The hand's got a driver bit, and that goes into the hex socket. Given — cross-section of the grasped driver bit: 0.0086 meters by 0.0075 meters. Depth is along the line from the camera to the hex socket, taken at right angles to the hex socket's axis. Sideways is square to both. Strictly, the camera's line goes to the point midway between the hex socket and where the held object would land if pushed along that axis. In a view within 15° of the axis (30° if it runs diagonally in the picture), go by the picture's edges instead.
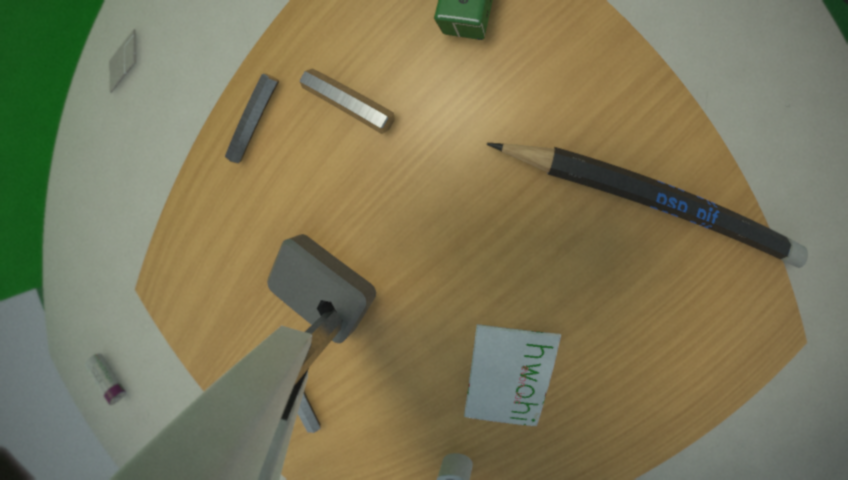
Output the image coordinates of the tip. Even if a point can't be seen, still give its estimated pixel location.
(333, 320)

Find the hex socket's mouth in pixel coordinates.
(326, 310)

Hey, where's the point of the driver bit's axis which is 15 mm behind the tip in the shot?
(317, 337)

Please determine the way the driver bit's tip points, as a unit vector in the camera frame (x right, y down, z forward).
[0.12, -0.17, 0.98]

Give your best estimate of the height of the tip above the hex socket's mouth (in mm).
2.3 mm

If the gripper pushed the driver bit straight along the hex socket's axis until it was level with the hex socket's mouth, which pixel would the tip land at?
(335, 318)

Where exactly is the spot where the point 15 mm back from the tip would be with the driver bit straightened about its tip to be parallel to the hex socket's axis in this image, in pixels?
(312, 338)

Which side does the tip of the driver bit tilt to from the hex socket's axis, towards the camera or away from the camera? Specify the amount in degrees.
Away, 8°

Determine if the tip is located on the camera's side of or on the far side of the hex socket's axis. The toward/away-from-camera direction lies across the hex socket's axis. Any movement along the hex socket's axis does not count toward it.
Camera's side

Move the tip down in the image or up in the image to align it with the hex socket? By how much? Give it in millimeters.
Up, 4.5 mm

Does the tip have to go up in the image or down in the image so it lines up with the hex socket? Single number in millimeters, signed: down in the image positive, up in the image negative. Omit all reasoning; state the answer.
-4.5

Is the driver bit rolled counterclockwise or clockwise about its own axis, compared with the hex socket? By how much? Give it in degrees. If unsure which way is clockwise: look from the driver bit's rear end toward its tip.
Counterclockwise, 16°

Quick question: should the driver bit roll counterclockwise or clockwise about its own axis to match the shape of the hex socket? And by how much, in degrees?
Clockwise, 16°
